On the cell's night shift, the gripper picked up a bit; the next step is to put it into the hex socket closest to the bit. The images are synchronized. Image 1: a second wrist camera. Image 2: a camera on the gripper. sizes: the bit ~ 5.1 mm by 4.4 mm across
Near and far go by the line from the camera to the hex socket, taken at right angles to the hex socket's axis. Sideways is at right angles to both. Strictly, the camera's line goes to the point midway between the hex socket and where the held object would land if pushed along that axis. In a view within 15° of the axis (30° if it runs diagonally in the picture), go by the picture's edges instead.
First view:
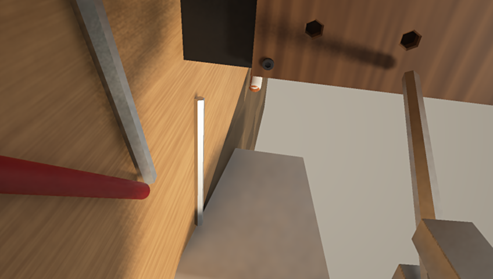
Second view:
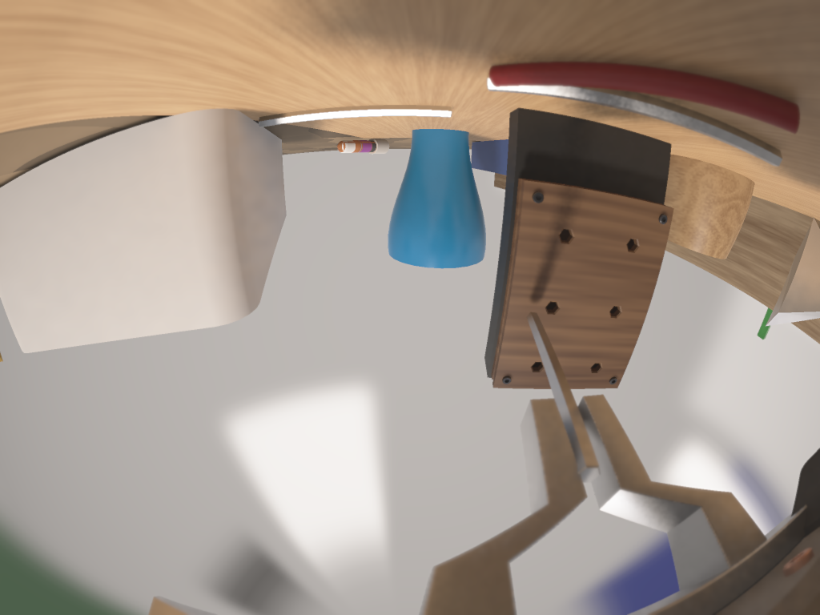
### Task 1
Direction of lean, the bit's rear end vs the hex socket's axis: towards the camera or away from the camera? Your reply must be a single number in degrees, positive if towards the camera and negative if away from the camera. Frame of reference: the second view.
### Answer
+10.4

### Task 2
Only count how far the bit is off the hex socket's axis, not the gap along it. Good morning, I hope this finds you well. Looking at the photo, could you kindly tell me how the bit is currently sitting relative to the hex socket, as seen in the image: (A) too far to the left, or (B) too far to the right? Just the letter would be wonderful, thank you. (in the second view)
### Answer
A

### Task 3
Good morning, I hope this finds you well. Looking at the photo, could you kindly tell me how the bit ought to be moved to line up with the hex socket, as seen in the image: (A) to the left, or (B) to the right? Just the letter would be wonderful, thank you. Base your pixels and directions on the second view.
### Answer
B
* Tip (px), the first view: (410, 76)
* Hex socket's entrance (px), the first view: (410, 40)
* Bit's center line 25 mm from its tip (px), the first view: (416, 126)
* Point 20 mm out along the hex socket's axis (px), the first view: (429, 67)
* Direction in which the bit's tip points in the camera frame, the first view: [0.27, -0.65, 0.71]
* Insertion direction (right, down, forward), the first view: [0.13, -0.59, 0.80]
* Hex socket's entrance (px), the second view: (552, 307)
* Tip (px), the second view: (532, 317)
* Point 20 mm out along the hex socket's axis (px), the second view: (568, 333)
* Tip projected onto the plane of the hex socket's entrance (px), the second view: (529, 311)
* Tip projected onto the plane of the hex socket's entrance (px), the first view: (406, 69)
